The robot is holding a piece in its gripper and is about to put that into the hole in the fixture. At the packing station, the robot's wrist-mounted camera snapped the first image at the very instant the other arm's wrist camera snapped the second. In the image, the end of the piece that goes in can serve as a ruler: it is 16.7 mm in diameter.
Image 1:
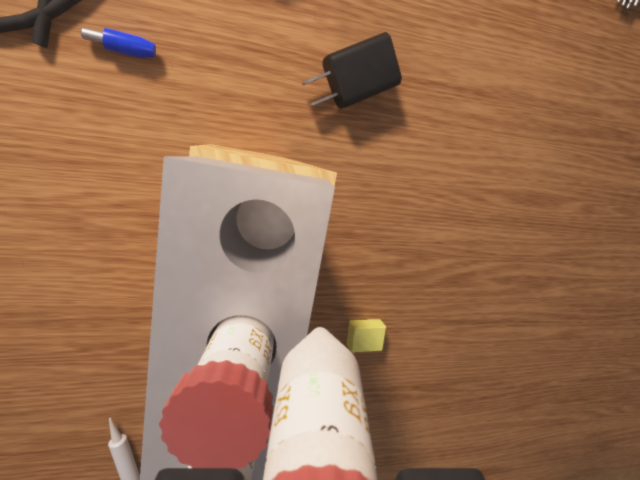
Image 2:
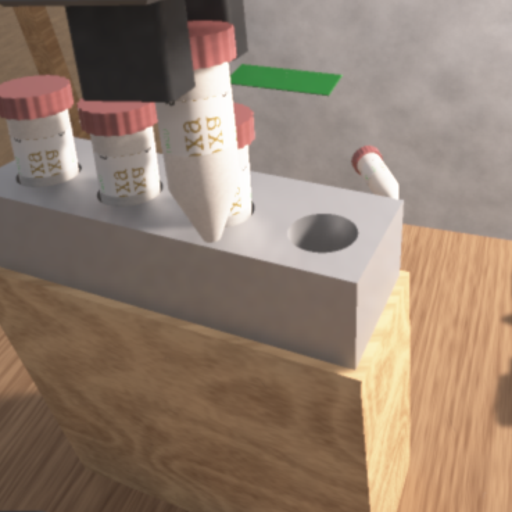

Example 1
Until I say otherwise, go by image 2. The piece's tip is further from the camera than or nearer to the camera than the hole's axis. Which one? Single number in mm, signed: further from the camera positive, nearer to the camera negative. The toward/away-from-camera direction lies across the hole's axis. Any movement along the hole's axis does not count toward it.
-7.0
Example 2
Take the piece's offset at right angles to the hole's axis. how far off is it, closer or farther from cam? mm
closer, 7.0 mm
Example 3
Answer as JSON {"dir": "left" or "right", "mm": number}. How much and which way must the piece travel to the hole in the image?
{"dir": "right", "mm": 28.2}
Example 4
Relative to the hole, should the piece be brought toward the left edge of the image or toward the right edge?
It should be brought toward the right edge.
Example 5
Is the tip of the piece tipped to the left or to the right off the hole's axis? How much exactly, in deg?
2° right
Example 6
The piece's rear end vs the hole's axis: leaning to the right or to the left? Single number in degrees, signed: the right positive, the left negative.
-2
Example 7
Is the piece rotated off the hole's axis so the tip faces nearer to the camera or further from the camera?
nearer
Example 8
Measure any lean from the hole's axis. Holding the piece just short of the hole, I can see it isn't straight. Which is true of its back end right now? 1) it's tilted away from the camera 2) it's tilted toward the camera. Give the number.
1
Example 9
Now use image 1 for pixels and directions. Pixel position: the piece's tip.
(320, 334)
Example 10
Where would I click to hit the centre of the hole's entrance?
(257, 237)
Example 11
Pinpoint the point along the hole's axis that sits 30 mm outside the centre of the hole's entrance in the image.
(234, 278)
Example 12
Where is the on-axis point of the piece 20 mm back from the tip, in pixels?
(320, 390)
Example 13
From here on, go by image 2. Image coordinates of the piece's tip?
(211, 238)
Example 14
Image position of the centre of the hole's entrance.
(323, 232)
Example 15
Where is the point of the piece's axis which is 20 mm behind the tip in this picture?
(202, 163)
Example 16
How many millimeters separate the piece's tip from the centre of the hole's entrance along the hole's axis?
5.2 mm
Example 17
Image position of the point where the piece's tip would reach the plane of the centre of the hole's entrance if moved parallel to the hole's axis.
(213, 255)
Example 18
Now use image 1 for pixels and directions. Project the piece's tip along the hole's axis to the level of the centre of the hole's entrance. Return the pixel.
(319, 324)
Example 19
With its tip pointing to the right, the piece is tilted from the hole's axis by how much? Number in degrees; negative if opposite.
2
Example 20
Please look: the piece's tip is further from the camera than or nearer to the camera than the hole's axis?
further
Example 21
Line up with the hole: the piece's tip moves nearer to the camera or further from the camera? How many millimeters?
22.4 mm nearer
